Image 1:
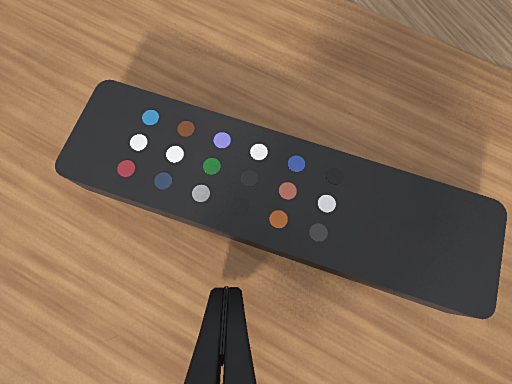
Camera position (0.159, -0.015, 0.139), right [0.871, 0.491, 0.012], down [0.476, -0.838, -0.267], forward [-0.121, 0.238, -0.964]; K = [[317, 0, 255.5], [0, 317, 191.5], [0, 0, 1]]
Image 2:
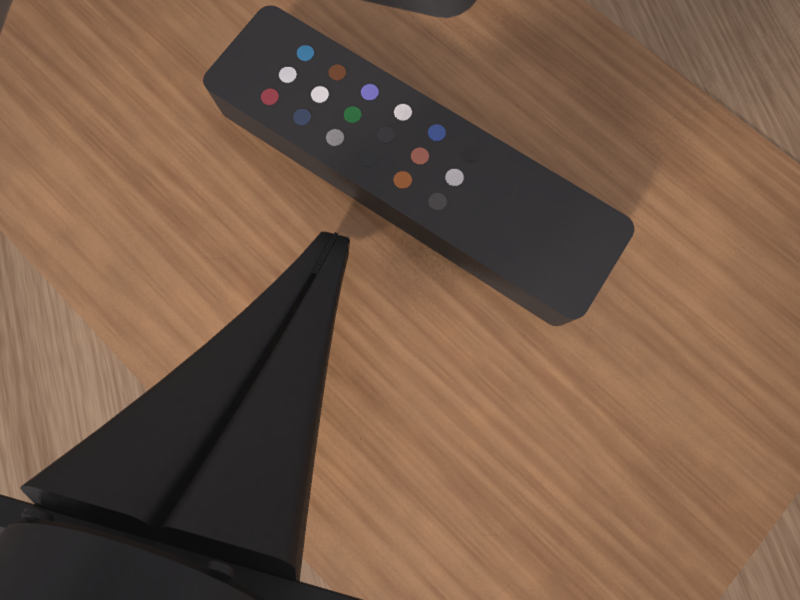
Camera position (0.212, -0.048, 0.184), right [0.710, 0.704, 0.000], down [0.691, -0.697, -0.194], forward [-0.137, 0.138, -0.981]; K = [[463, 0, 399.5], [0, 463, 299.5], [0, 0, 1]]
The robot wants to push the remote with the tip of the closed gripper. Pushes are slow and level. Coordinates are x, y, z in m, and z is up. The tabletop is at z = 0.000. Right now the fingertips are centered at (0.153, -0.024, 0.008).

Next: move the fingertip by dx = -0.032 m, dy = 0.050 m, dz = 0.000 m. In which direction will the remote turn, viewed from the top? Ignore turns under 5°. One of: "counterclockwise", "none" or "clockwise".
clockwise
